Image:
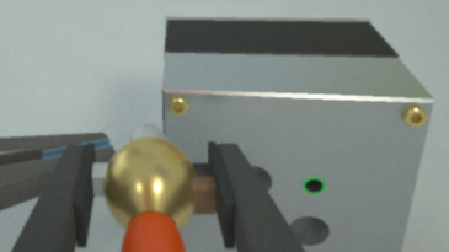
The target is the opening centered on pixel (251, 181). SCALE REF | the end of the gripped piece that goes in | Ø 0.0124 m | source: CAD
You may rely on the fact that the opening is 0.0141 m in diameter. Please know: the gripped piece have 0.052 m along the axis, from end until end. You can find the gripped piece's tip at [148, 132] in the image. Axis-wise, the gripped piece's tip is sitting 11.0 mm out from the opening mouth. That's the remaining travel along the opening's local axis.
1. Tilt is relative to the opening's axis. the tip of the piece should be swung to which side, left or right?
right

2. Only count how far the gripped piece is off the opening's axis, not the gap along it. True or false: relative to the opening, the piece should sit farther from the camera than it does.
True

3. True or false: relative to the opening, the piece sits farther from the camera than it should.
False

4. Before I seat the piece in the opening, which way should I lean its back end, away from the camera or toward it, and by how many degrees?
Toward the camera, by 5.6 degrees.

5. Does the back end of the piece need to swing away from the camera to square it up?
No

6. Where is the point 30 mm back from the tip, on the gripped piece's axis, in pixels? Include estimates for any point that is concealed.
[151, 213]

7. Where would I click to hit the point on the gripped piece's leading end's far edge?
[149, 140]

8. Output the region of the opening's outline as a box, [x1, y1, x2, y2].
[231, 165, 272, 196]

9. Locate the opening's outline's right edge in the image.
[272, 182]

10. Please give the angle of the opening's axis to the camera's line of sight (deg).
43.3°

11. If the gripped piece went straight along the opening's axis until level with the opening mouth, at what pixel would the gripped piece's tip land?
[151, 111]

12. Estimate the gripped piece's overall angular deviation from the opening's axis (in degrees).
7.8°
